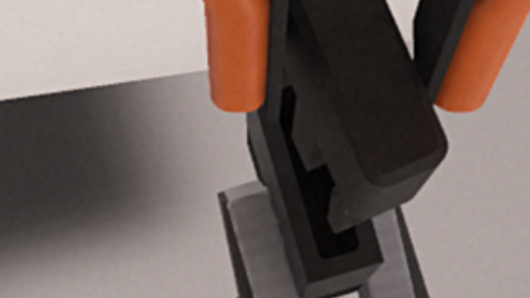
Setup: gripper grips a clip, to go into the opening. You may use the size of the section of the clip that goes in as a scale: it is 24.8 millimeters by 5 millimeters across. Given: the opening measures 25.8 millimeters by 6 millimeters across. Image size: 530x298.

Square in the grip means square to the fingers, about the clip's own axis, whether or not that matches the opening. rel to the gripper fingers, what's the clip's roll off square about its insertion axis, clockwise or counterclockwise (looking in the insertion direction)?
counterclockwise

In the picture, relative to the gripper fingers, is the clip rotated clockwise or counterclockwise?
It's rotated counterclockwise.

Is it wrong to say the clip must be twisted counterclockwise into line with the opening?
Yes

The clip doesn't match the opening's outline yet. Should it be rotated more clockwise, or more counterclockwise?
It should be rotated more clockwise.

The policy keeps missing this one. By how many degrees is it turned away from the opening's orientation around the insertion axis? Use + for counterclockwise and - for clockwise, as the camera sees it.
7°
